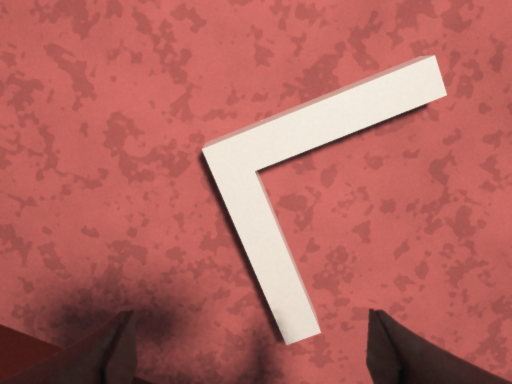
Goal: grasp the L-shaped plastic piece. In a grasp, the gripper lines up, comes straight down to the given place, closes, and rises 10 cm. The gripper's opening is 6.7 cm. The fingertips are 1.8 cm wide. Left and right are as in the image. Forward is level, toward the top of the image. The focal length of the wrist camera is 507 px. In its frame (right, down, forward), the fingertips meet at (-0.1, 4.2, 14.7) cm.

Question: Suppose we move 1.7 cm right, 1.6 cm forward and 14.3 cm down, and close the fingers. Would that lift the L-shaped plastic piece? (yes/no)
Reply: no

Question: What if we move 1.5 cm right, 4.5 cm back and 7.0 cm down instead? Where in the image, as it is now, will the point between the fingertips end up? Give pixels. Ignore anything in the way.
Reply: (285, 346)

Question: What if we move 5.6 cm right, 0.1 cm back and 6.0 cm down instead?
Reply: (389, 261)
